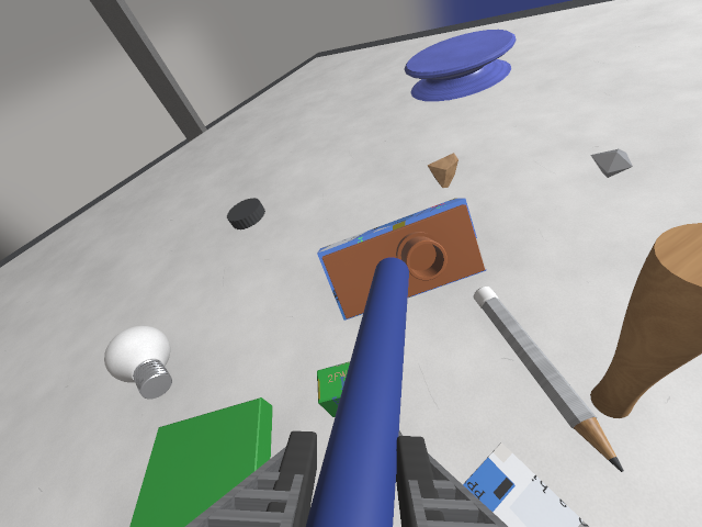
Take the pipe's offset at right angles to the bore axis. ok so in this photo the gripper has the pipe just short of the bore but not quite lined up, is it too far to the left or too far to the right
too far to the left
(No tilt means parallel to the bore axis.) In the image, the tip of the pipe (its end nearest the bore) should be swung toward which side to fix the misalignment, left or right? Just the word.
left
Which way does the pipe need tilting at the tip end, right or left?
Left
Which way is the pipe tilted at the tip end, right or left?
Right
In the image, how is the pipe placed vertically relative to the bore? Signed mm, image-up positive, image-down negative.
-2 mm
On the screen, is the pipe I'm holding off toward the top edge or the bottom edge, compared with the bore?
bottom
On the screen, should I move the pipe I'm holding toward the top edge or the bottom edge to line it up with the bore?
top
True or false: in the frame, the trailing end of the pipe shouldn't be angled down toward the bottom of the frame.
True
